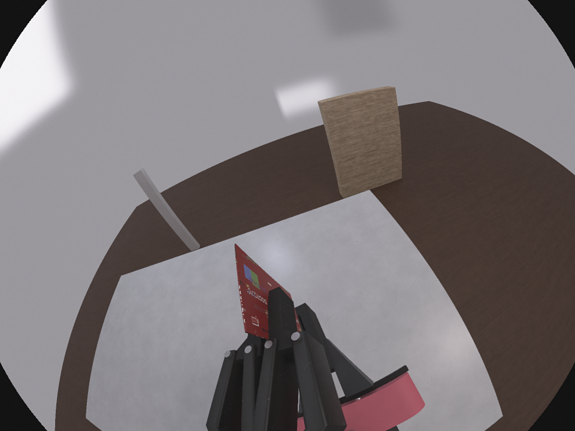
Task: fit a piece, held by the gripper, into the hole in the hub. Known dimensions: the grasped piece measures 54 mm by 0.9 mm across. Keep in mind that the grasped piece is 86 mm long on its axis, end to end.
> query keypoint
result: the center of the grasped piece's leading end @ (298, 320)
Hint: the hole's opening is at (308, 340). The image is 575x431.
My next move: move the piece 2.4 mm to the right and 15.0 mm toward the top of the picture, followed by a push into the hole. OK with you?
Not yet. That move goes the wrong way. Tilt the piece's tail end 4° toward the top of the picture, pivoting on its tip. Roll it 4° anticlockwise, as seen from its tail end. Shift the piece 2.4 mm to the right and 15.0 mm toward the bottom of the picture. Then slide it straight in.
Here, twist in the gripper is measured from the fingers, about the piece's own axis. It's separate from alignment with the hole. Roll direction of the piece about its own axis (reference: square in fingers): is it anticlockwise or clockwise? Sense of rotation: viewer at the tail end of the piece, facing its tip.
Anticlockwise
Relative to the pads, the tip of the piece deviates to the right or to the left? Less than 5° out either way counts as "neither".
Left
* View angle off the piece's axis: 24°
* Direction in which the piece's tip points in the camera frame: [0.39, 0.64, 0.67]
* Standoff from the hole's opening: 18.1 mm
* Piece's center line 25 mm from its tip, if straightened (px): (286, 311)
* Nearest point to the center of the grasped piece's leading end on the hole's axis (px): (301, 336)
